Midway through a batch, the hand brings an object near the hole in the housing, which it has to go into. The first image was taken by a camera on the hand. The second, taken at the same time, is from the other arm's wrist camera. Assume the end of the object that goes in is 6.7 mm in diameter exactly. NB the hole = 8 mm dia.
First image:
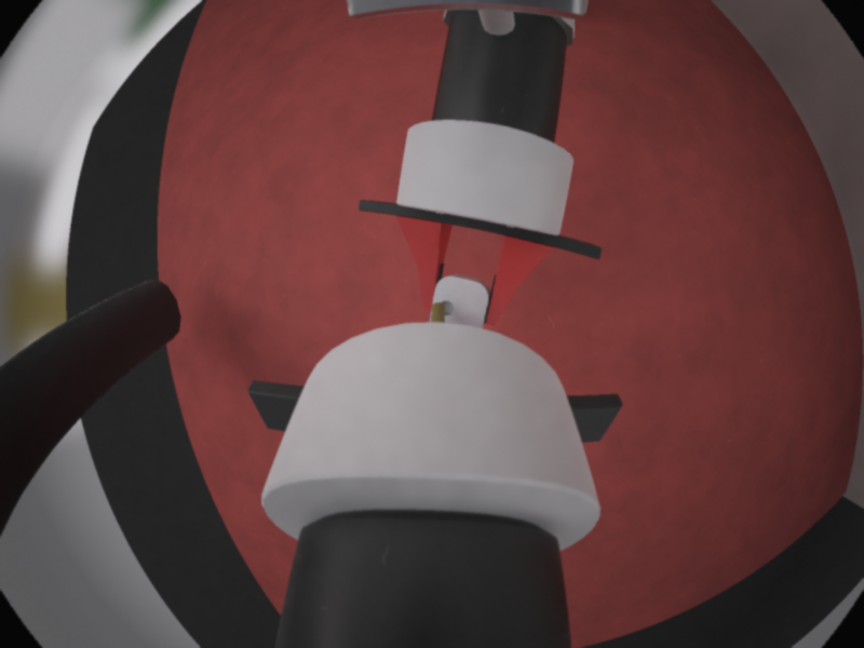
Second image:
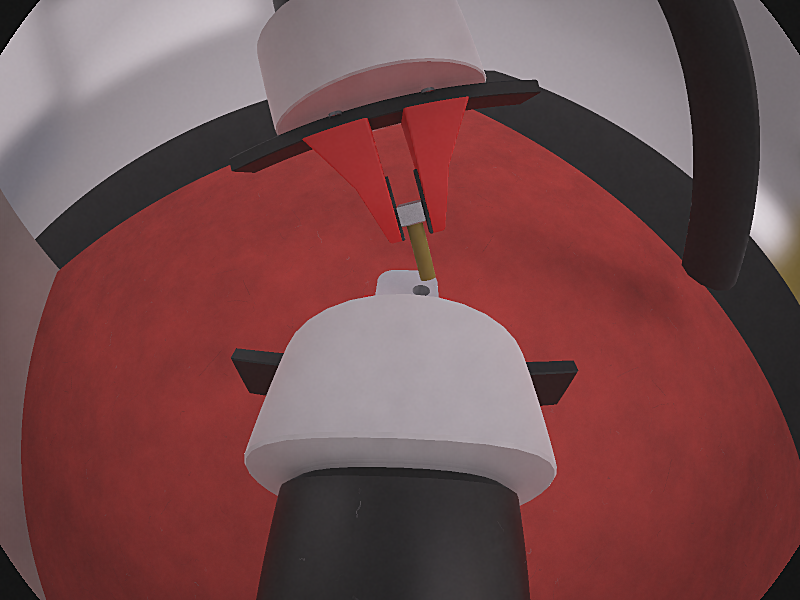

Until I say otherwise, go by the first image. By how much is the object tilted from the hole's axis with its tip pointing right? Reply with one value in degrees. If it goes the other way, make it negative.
-12
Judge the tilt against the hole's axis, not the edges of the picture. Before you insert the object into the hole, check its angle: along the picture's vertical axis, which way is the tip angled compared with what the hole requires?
Up
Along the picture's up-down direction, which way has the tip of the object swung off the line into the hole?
Upward
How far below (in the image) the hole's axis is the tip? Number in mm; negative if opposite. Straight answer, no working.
-1
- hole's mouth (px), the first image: x=446, y=308
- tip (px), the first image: x=438, y=307
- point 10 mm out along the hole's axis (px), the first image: x=441, y=311
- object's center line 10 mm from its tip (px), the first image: x=437, y=319
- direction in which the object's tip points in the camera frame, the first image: [0.04, -0.57, 0.82]
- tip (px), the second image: x=428, y=277
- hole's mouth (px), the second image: x=421, y=290
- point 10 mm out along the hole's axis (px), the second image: x=422, y=272
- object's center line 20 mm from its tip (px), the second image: x=416, y=232
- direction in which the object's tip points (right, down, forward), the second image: [0.26, 0.90, 0.36]
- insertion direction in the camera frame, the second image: [-0.01, 0.75, 0.66]
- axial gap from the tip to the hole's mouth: 8 mm
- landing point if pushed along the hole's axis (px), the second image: x=426, y=292
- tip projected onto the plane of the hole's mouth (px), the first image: x=442, y=305
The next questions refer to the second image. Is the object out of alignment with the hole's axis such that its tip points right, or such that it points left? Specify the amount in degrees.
18 degrees right
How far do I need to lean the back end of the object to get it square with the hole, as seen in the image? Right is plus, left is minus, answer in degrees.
18°
